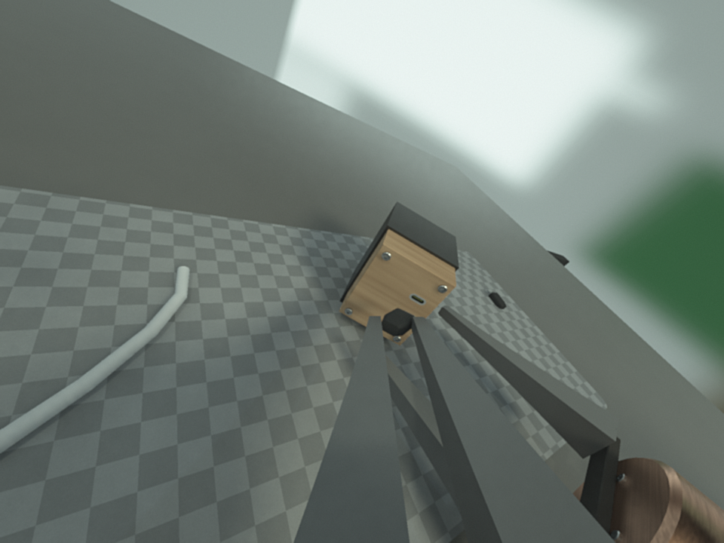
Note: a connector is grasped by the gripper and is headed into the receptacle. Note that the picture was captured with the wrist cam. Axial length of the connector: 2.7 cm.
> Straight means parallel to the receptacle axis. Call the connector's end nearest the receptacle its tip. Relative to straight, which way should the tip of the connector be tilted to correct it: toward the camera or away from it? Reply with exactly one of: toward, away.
toward

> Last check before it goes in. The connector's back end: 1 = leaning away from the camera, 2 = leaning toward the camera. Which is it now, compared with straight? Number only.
2

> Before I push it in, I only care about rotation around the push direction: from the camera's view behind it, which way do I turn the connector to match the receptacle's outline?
Clockwise

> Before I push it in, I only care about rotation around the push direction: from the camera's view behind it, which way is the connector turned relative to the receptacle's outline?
Counterclockwise

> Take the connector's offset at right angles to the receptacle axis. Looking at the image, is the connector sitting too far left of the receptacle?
Yes

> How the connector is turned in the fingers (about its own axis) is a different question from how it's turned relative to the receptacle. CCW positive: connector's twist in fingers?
-18°

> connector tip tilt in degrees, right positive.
17

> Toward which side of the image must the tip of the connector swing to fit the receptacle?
Left

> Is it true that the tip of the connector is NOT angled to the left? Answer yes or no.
yes
